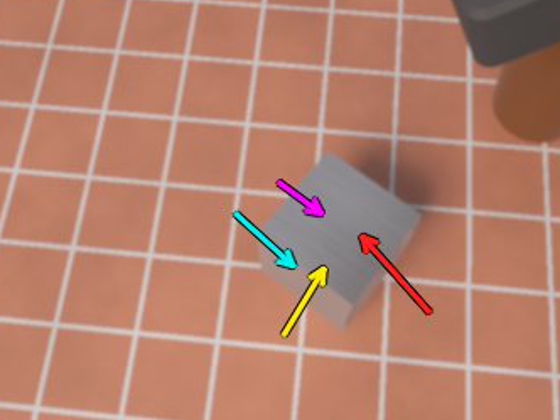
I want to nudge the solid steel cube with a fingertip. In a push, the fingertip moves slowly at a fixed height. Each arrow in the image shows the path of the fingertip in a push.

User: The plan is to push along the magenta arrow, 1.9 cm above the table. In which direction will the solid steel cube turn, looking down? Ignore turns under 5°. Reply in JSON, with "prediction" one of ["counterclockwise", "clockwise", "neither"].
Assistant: {"prediction": "clockwise"}

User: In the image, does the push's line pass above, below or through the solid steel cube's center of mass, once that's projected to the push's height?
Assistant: Above it

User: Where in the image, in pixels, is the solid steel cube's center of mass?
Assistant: (335, 244)

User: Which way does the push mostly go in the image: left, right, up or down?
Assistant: right
